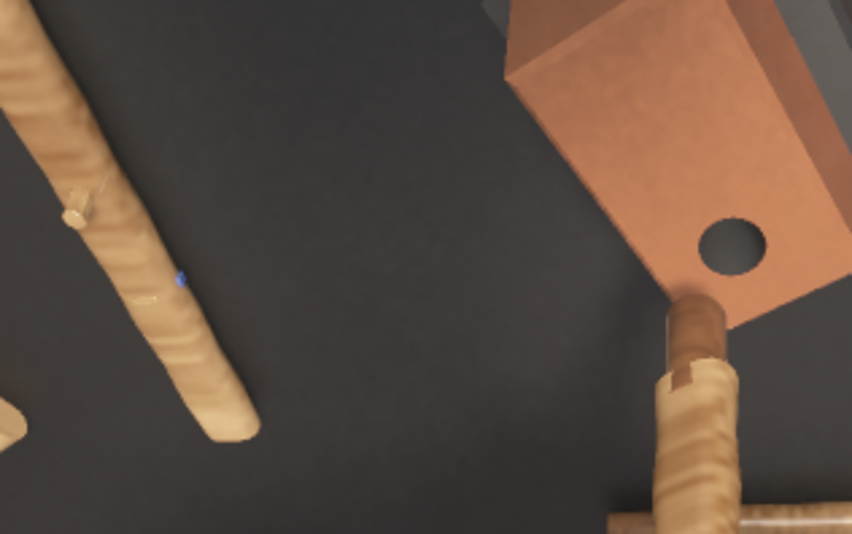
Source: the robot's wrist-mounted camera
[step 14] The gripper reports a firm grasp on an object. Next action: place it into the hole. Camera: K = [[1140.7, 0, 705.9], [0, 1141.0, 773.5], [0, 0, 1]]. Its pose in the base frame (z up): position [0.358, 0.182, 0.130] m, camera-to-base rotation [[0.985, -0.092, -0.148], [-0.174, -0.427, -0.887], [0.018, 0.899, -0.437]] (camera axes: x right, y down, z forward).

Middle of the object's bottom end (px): [696, 317]
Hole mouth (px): [732, 247]
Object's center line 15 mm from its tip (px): [696, 416]
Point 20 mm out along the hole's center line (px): [738, 385]
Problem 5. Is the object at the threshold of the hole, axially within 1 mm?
No
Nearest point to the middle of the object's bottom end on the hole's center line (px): [734, 291]
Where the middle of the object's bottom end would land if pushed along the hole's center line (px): [695, 274]
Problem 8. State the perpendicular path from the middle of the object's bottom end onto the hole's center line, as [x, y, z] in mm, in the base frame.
[4.6, 2.7, 0.0]
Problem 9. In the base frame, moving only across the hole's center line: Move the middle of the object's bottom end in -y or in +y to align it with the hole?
+y
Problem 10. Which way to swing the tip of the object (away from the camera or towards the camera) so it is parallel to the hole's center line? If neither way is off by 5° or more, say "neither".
neither
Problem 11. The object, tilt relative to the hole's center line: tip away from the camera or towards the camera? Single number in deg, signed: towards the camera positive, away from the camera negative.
-3
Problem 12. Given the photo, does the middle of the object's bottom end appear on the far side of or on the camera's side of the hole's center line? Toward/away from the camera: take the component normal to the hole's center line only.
Far side
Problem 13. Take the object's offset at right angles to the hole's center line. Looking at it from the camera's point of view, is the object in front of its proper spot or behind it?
behind
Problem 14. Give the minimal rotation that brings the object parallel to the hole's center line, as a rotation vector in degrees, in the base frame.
[3, 0, 0]
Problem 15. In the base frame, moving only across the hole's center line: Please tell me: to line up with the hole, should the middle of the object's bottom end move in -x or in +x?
+x
